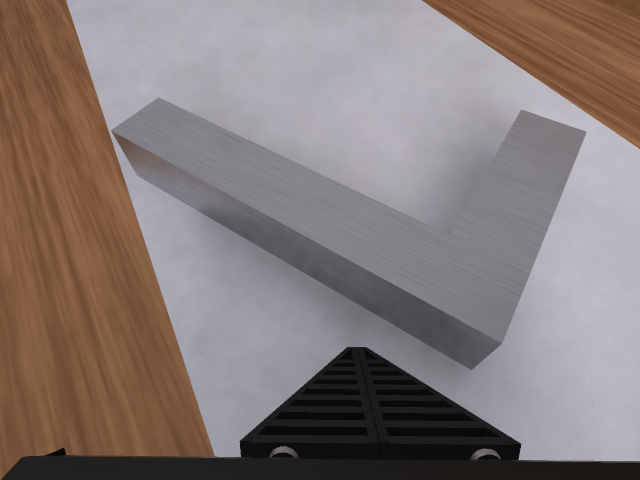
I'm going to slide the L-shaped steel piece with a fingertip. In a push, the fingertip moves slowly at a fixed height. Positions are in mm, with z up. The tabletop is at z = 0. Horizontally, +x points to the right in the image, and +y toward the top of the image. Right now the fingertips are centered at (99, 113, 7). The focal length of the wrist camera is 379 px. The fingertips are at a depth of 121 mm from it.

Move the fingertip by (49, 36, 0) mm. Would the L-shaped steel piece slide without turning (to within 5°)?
No.

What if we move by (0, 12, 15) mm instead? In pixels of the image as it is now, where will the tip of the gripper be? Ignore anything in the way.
(357, 304)

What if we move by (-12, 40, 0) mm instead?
(319, 254)

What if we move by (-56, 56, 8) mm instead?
(205, 209)

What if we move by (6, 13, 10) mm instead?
(374, 308)
